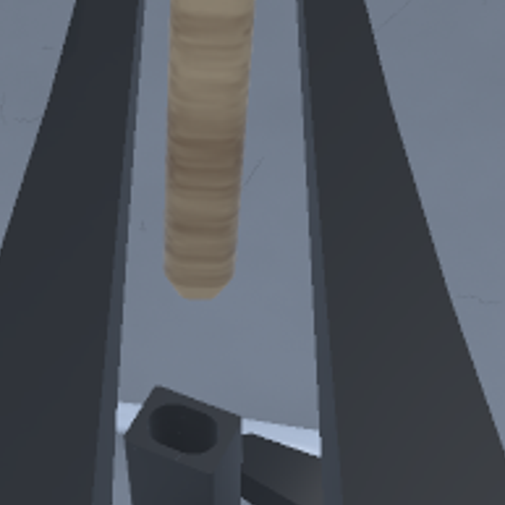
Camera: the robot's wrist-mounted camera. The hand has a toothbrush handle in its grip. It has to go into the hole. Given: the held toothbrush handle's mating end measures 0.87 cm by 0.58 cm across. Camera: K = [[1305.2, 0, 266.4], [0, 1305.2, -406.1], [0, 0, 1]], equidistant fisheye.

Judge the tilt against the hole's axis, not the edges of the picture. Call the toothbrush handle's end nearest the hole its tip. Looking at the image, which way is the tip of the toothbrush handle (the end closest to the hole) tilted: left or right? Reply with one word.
left

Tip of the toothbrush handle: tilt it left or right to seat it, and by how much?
Right by 2.4°

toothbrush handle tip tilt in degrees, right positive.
-2.4

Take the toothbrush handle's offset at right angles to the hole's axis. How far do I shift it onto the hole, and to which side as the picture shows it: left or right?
2.5 mm to the left

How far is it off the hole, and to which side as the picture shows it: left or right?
2.5 mm to the right

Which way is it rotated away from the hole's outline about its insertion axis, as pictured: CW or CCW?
CCW

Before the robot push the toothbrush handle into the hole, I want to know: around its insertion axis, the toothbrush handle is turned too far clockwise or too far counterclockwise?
Too far counterclockwise

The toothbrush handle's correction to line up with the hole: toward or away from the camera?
Toward

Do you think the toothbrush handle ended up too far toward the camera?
No

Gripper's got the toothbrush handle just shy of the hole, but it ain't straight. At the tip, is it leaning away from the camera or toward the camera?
Toward

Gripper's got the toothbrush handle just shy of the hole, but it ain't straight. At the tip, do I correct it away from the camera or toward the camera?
Away
